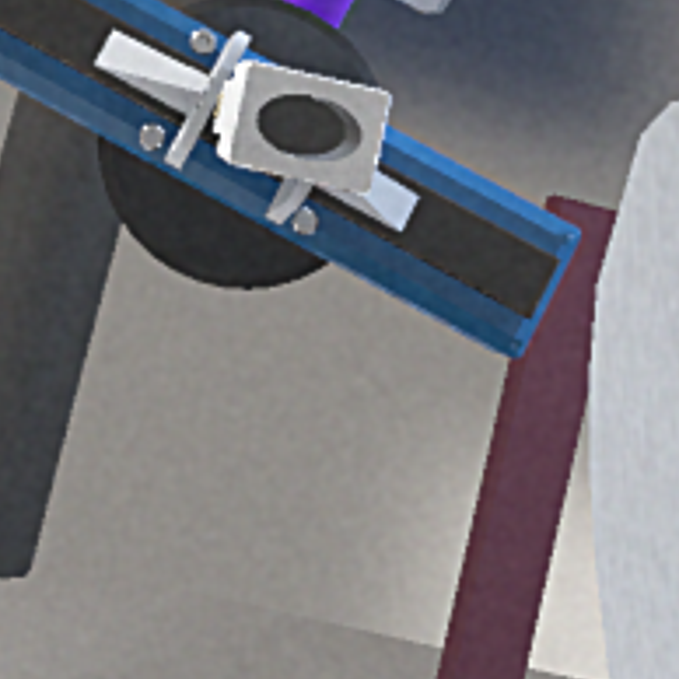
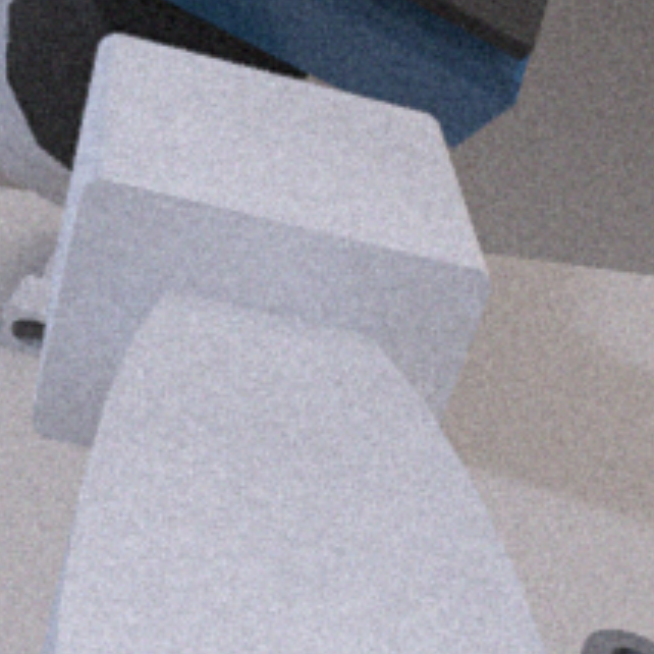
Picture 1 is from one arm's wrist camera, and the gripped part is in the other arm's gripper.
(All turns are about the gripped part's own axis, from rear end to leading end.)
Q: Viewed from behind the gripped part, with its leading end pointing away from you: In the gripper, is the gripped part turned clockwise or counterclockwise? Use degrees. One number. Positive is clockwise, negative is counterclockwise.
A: +16
